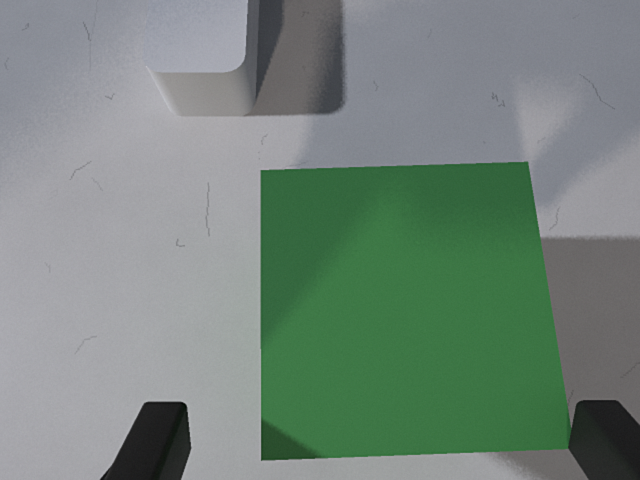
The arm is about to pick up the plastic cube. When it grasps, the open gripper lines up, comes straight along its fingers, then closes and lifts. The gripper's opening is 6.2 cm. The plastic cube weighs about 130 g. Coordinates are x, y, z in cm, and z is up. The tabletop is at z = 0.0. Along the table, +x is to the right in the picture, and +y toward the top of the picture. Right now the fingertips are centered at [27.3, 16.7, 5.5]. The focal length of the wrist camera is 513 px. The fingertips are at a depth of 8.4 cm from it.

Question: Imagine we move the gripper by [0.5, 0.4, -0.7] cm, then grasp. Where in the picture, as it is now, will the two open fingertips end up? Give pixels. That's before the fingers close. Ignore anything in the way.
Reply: [229, 401] and [578, 400]

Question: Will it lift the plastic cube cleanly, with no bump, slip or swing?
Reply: Yes.
